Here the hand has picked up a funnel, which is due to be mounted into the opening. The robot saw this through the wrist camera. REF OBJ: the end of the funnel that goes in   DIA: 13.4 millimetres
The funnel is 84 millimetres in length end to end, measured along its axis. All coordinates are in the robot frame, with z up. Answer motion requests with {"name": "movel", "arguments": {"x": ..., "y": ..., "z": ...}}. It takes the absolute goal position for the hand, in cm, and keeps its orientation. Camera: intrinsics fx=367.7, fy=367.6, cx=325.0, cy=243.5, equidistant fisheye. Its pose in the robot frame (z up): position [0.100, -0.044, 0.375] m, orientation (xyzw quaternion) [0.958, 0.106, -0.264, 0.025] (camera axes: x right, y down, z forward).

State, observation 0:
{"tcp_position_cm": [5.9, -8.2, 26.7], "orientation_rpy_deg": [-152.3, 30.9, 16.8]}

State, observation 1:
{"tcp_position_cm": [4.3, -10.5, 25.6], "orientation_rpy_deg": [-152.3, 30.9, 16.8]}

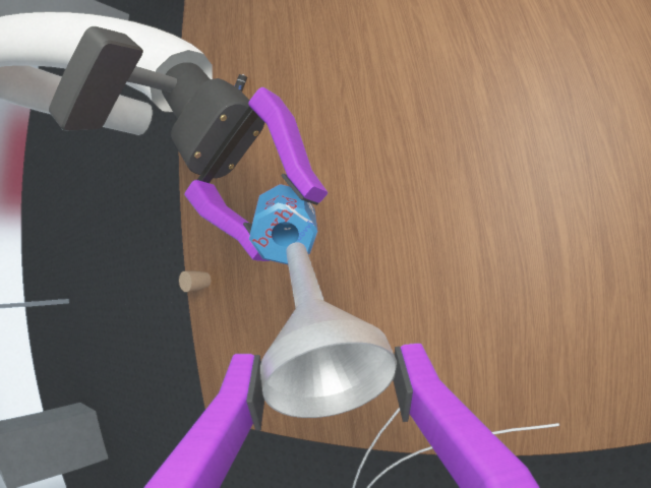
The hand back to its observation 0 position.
{"name": "movel", "arguments": {"x": 5.9, "y": -8.2, "z": 26.7}}

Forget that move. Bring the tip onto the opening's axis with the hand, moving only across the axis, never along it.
{"name": "movel", "arguments": {"x": 3.8, "y": -10.3, "z": 26.1}}

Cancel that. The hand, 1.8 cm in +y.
{"name": "movel", "arguments": {"x": 4.3, "y": -8.7, "z": 25.6}}
